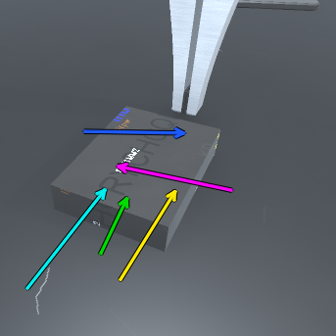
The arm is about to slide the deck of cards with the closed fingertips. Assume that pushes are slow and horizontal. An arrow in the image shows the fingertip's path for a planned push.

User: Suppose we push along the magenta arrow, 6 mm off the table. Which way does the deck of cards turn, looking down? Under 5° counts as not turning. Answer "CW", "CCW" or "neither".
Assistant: neither
